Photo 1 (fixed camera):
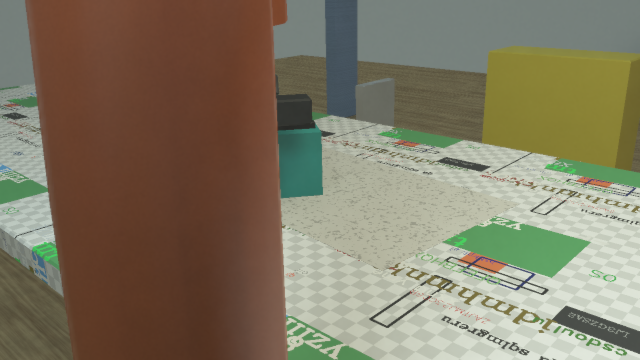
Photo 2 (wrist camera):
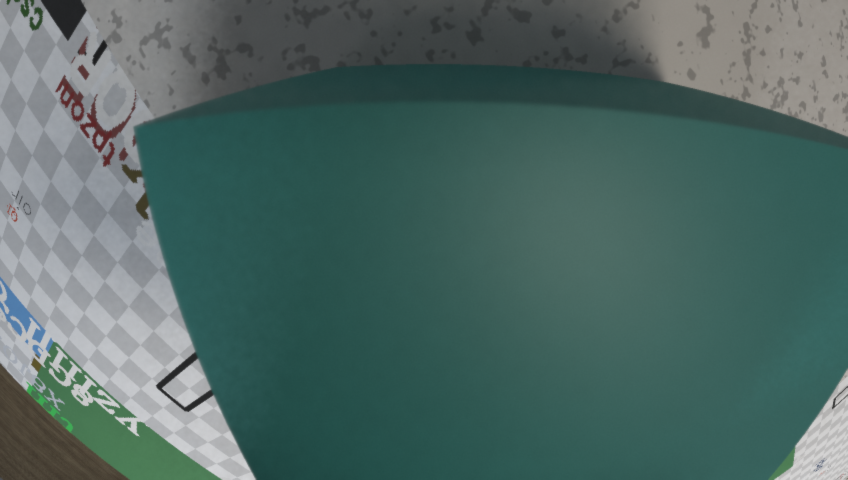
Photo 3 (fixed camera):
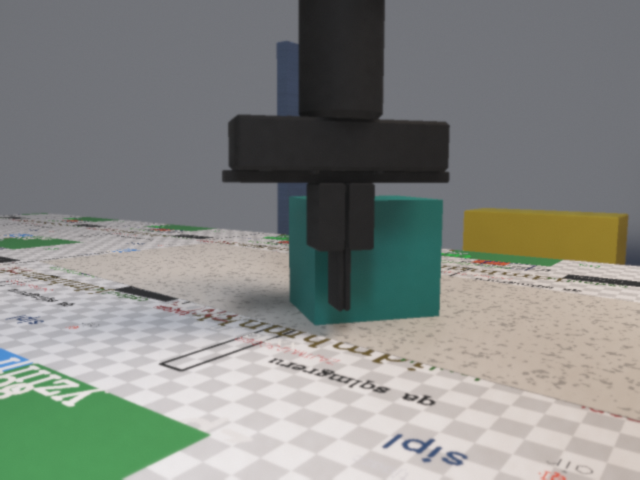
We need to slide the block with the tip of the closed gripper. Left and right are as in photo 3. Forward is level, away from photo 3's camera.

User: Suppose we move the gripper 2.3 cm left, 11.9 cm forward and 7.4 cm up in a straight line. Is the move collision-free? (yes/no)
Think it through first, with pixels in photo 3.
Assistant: Path of the gripper's tip: (338, 307) to (301, 167)
Height above the table: 1.4 cm to 8.8 cm
After 0.6 cm, a finger hits the block at (355, 235).
Answer: no
